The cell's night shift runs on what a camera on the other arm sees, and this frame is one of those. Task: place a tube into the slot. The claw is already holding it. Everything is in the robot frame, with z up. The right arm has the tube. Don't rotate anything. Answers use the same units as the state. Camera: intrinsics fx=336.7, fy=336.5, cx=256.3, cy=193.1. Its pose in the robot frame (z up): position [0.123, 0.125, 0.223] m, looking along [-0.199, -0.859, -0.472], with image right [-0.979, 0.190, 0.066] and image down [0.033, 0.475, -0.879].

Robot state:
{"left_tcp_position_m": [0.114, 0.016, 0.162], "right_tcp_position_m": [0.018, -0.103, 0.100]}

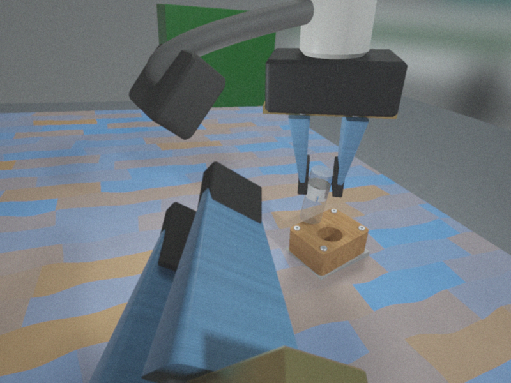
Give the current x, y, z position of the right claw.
[0.018, -0.103, 0.100]
